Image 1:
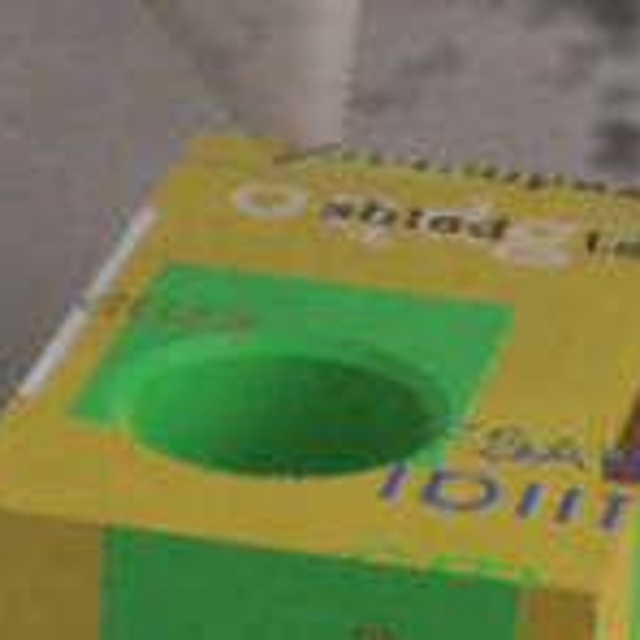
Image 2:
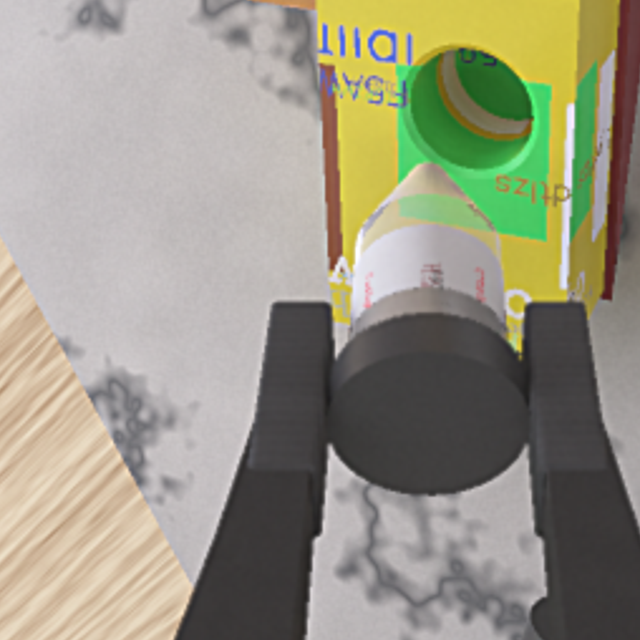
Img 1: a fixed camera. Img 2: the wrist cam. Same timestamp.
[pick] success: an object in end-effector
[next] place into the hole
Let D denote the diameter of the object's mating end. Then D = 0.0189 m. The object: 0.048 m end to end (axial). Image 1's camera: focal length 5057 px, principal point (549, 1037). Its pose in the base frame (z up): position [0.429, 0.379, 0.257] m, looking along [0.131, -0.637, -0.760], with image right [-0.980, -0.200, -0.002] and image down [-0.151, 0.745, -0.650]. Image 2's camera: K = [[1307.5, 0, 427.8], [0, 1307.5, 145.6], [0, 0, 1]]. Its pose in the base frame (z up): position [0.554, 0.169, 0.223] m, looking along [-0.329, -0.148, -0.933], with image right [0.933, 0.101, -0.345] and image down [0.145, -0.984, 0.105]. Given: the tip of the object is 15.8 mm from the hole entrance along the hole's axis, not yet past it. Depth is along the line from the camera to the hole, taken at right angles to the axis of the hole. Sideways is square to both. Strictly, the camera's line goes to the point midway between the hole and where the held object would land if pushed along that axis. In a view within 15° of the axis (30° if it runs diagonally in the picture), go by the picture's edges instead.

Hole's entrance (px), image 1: (279, 403)
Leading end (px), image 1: (305, 153)
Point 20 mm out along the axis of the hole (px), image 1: (289, 108)
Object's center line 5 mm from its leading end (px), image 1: (283, 76)
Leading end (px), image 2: (428, 176)
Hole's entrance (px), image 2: (468, 112)
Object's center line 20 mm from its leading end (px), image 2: (428, 266)
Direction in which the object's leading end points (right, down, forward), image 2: [0.00, -0.56, 0.83]
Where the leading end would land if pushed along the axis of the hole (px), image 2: (465, 132)
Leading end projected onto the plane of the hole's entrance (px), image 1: (297, 382)
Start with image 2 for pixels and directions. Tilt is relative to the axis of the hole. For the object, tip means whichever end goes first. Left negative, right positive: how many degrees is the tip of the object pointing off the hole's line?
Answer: -22°
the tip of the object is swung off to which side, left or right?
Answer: left
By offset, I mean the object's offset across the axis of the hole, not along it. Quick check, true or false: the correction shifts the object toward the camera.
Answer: True
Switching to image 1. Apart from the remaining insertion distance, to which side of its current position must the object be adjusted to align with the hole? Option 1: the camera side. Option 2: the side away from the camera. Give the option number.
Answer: 1
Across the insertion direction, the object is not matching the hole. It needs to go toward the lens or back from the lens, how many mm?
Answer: Toward the lens, 3 mm.
